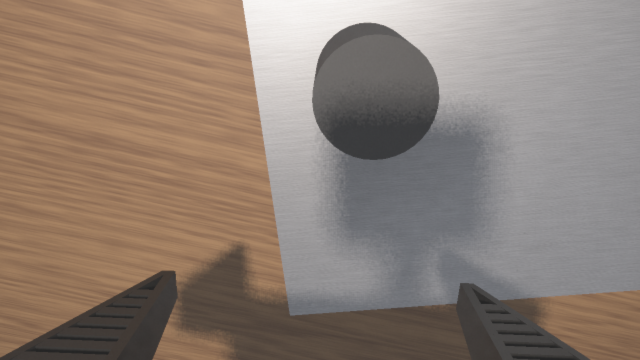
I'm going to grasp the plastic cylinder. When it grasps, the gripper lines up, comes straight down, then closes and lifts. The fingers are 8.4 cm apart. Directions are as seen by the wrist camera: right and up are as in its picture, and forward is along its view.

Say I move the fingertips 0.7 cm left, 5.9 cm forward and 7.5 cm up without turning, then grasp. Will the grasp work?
No.

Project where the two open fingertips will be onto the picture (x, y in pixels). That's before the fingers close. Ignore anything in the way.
(201, 74) and (402, 82)

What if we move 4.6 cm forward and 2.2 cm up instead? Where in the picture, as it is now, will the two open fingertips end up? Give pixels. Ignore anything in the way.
(210, 202) and (425, 211)

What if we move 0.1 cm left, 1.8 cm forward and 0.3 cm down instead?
(188, 280) and (439, 291)

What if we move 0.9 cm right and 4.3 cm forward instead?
(231, 260) and (449, 269)

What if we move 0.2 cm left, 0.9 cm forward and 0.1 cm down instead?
(177, 279) and (443, 291)
